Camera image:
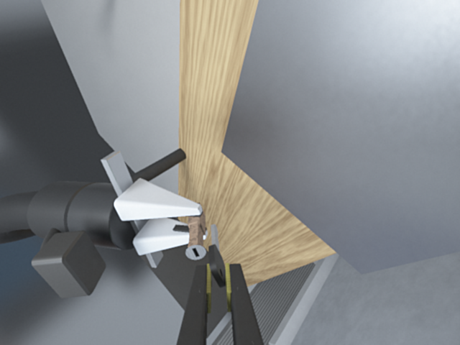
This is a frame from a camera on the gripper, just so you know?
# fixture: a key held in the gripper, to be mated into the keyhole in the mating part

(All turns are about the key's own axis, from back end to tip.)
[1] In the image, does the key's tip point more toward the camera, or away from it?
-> away
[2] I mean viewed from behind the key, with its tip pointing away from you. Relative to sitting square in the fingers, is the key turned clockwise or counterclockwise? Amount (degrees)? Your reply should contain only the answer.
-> counterclockwise, 20°
